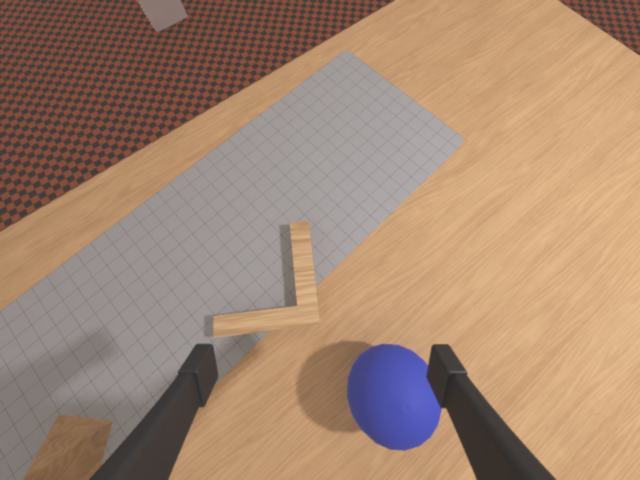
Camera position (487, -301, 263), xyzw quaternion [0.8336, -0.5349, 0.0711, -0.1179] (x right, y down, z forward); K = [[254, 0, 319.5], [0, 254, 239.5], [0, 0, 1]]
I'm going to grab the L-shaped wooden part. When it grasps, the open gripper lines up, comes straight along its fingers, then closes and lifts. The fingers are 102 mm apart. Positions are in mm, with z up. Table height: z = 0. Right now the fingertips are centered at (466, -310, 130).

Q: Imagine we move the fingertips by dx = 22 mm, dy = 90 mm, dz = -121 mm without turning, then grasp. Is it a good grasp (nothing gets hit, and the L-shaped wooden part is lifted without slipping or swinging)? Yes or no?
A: No

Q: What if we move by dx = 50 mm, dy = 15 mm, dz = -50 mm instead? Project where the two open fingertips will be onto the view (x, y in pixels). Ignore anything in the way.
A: (262, 270) and (402, 270)

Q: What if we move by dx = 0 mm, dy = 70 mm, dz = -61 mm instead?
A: (169, 302) and (305, 302)

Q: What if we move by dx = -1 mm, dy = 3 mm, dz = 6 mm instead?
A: (205, 361) and (426, 362)

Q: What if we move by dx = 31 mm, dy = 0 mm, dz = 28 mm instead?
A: (228, 298) and (480, 298)
